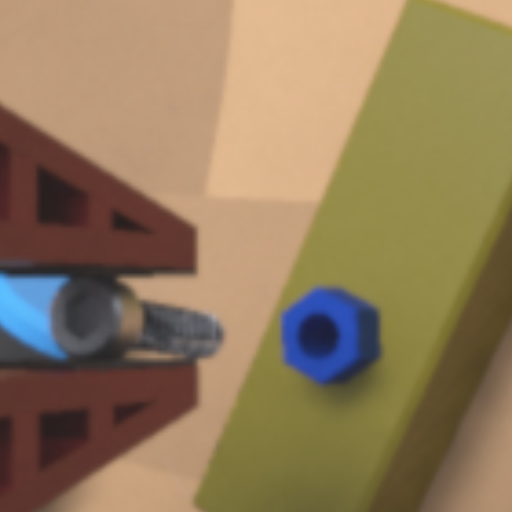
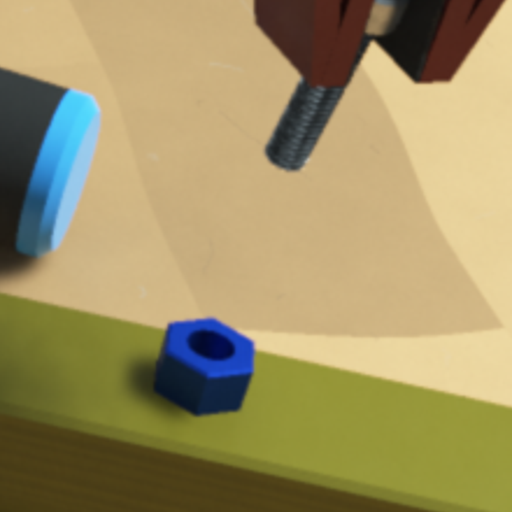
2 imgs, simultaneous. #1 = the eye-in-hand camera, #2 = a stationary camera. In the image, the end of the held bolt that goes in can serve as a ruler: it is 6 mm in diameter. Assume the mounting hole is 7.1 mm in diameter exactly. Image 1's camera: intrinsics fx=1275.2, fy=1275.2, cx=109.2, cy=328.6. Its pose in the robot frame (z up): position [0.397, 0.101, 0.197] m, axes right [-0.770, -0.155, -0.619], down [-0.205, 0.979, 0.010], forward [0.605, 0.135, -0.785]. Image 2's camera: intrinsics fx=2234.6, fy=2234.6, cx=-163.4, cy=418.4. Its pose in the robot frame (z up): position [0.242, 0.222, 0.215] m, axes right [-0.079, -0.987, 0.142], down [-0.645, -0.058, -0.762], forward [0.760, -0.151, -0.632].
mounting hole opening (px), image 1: (318, 336)
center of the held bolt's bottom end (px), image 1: (204, 336)
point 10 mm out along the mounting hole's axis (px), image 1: (283, 337)
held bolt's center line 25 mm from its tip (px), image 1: (102, 319)
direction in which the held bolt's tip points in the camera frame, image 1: [0.51, 0.08, 0.86]
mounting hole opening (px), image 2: (211, 345)
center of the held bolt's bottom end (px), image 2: (283, 158)
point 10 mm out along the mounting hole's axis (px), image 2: (228, 288)
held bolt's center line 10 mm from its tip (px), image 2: (314, 99)
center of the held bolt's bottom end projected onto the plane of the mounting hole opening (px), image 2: (220, 355)
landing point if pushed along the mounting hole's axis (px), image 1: (332, 332)
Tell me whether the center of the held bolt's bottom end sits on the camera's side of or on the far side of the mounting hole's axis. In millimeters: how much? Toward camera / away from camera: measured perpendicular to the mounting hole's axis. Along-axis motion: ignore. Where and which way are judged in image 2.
camera's side, 1.7 mm
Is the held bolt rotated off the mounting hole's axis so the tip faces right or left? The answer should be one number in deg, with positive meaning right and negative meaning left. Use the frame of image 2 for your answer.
-8
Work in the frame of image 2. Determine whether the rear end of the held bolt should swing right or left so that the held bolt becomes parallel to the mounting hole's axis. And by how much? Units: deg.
left, 8 degrees
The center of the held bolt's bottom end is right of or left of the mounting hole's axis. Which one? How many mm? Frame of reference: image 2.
right, 1.7 mm
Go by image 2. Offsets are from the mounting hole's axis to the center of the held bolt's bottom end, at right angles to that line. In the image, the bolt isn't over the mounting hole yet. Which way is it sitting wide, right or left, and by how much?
Right, 1.7 mm
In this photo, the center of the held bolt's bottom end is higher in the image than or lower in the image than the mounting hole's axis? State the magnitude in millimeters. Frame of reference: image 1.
higher, 0.4 mm
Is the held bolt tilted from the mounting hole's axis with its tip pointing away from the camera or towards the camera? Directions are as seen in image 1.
away
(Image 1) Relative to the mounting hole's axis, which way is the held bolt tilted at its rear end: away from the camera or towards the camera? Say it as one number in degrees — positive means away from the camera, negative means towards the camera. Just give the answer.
-8
